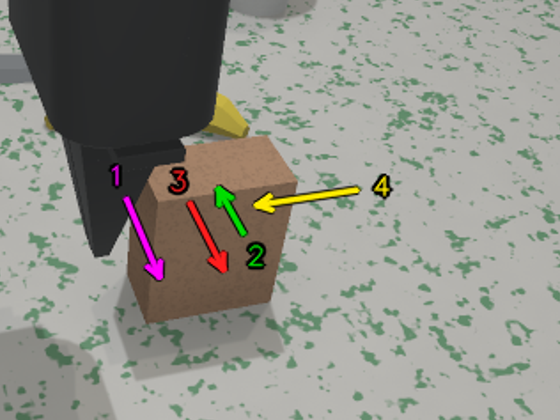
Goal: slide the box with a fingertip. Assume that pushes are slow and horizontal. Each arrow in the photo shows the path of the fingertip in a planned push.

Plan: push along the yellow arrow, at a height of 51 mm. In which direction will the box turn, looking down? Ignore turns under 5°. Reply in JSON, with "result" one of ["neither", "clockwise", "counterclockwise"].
{"result": "neither"}
